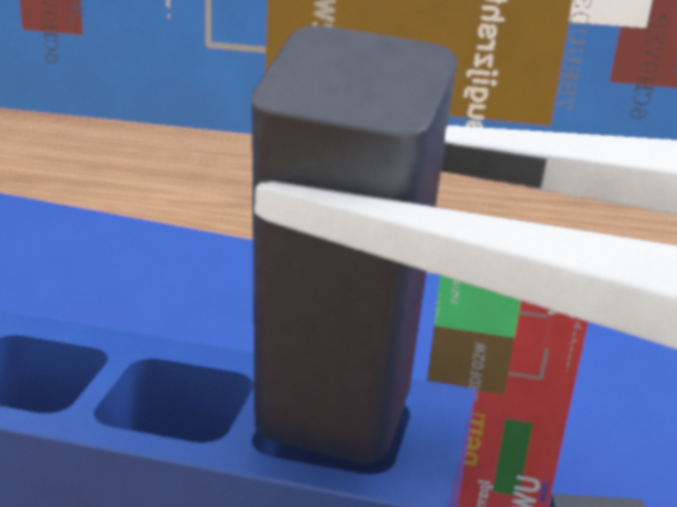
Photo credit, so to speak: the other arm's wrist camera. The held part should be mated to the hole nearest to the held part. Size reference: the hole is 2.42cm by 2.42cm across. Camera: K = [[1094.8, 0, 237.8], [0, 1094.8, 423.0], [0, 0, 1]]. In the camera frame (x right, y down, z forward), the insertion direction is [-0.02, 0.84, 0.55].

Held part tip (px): (333, 404)
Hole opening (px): (332, 426)
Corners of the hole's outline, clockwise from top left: (282, 379), (415, 402), (390, 479), (243, 452)
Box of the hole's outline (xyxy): [243, 379, 415, 479]
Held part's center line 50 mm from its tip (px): (351, 146)
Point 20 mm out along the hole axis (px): (340, 321)
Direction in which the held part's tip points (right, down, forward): [0.02, 0.67, 0.74]
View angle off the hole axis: 57°
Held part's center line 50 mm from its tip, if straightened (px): (355, 107)
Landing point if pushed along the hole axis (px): (331, 427)
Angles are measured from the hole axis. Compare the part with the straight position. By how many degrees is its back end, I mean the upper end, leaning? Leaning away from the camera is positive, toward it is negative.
-14°
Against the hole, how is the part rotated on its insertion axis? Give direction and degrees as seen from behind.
Clockwise 3°
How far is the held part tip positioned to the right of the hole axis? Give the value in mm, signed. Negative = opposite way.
-0.1
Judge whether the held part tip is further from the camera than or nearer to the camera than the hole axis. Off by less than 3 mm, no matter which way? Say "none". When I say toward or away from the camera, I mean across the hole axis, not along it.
none
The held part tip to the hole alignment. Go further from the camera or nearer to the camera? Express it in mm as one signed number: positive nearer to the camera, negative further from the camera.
-0.5
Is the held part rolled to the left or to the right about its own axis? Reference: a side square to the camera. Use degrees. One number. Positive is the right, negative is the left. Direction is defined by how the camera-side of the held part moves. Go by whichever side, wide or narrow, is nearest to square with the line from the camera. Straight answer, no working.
-14
